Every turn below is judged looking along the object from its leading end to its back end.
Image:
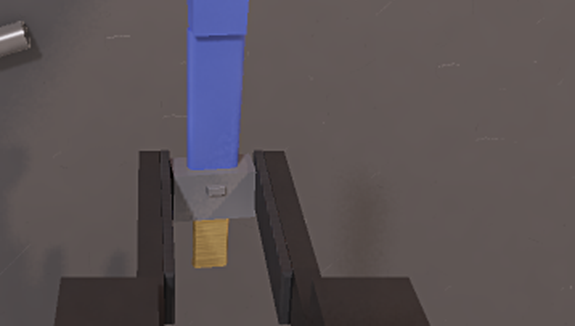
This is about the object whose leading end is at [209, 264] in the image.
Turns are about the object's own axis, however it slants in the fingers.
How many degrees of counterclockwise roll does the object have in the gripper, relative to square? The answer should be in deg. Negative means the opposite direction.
-6
